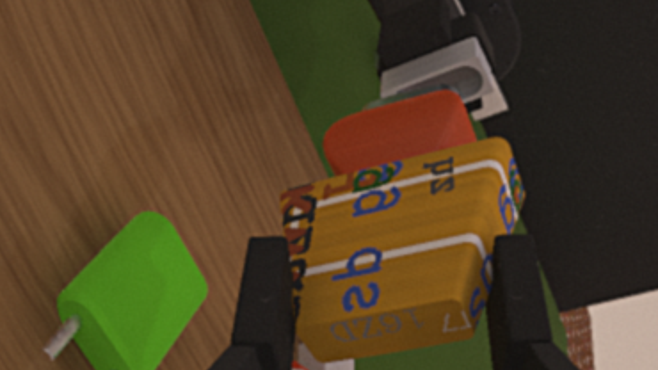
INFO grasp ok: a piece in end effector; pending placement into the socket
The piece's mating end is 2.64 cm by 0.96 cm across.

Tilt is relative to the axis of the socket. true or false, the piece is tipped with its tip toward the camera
false

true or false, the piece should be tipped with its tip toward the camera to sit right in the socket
true

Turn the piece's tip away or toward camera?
toward

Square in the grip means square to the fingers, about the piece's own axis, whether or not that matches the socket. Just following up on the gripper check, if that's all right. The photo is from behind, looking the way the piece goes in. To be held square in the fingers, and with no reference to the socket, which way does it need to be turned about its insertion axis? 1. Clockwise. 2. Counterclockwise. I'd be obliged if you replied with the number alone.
1

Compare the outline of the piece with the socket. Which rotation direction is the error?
Clockwise

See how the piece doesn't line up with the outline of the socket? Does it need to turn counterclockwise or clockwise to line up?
counterclockwise

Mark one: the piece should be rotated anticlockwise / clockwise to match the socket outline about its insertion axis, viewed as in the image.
anticlockwise

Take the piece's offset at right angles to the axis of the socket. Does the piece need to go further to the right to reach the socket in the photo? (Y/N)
Y

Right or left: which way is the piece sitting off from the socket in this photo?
left

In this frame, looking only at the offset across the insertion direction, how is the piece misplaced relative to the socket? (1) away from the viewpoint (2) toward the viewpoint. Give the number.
2

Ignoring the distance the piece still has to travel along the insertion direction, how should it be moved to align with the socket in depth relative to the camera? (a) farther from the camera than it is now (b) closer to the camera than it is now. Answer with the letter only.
a

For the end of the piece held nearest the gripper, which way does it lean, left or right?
left
